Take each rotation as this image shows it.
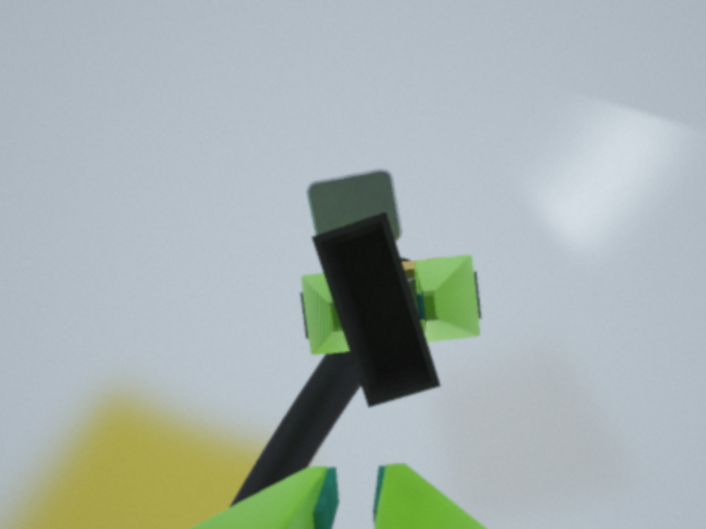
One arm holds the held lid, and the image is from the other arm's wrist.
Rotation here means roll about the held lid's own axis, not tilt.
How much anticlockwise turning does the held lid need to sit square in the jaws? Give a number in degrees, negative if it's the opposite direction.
-11
